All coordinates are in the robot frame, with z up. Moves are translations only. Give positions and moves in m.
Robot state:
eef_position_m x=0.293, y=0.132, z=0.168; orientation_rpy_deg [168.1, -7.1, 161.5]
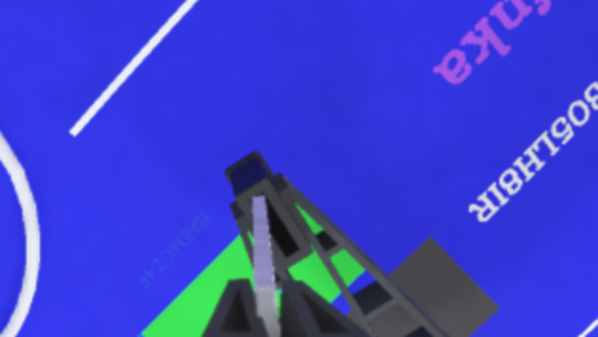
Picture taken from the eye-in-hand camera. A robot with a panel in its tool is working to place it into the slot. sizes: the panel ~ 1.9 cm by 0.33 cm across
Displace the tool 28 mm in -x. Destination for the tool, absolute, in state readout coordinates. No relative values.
x=0.265, y=0.132, z=0.168
